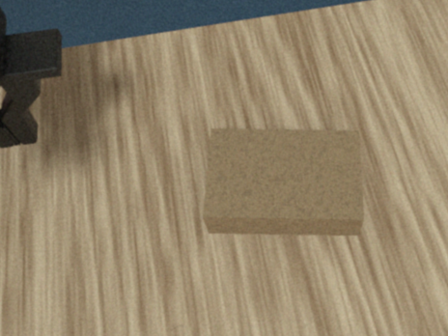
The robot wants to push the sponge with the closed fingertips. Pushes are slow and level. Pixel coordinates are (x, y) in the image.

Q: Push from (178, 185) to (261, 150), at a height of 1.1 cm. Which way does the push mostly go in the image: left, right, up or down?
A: right

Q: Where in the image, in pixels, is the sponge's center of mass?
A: (284, 181)

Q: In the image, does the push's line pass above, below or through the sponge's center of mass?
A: Above it

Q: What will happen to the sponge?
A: It slides, and turns clockwise by about 25° (seen from above).
